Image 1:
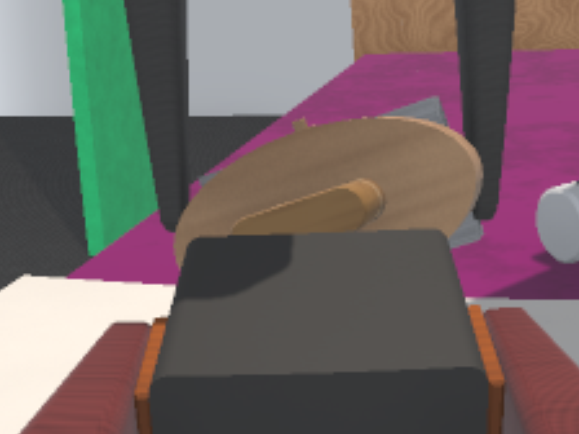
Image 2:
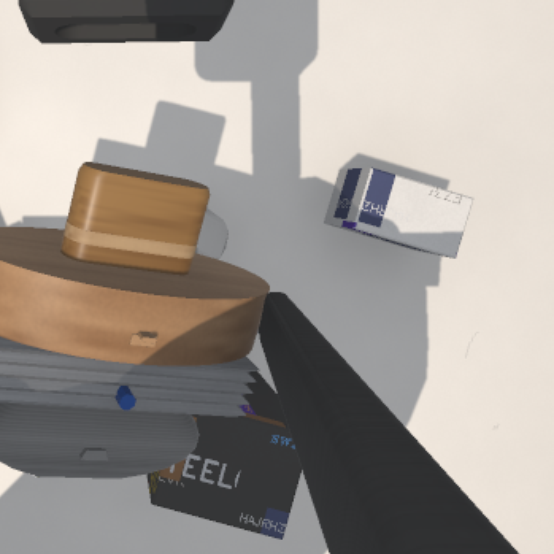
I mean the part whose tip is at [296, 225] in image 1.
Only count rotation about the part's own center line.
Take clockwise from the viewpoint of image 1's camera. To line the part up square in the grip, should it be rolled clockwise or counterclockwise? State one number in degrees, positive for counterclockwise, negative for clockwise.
-17
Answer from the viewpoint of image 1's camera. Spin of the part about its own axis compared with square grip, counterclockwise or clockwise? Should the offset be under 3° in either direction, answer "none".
counterclockwise
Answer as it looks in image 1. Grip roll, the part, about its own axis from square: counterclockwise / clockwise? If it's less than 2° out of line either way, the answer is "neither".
counterclockwise
